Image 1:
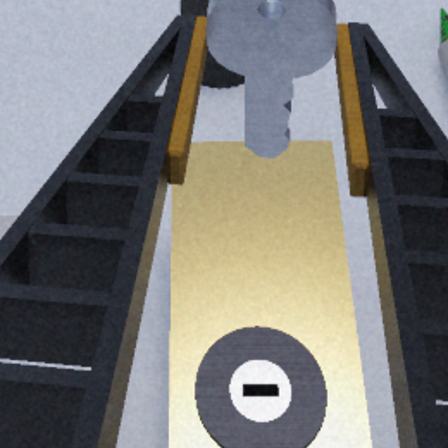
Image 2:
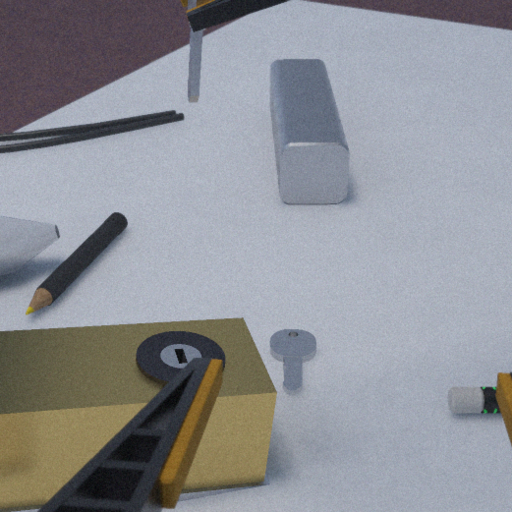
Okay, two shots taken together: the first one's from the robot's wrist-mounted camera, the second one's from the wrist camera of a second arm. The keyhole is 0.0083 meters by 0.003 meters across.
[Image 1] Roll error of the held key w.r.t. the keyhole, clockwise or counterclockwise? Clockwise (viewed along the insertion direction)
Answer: Clockwise

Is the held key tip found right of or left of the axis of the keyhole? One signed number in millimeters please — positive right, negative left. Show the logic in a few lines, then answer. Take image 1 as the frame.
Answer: Tip at (267, 151), keyhole at (260, 390)
Gap along the axis ≈ 89.4 mm
Pushed straight in, it lands at (260, 378)
Its miss has a component of 0.5 px left
Scale that way ≈ 4.42 px/mm
Offset = 0.5 / 4.42 = 0.1 mm
So: -0.1

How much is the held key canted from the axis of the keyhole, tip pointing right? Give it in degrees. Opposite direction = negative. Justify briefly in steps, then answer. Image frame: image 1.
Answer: Tip at (267, 151)
30 mm back along its center line: (271, 32)
If it were straight, that would be at (271, 35)
The difference has a component of 0.2 px left
At about 6.7 px/mm, that's 0.2 / 6.7 = 0.0 mm
Its back end leans asin(0.0 / 30) = 0° that way
So: 0

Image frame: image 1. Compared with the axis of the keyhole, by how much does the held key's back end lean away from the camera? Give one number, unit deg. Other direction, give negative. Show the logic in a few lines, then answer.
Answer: If it were straight, the held key would be seen about 35° from end-on
It's seen about 36° from end-on
Its back end leans 36 - 35 = 1° farther from the camera, so its tip points closer to the camera
So: +1

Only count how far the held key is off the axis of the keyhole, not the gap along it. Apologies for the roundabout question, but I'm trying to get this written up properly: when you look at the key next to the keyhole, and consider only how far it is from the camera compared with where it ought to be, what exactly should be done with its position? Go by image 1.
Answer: Move it closer to the camera
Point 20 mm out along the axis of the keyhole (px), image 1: (261, 350)
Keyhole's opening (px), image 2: (181, 356)
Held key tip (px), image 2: (192, 101)
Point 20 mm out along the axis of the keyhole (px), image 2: (185, 305)
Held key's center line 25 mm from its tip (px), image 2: (197, 13)
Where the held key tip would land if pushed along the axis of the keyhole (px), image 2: (173, 356)

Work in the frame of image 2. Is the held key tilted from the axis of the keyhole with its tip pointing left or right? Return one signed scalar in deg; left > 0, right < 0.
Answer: -1
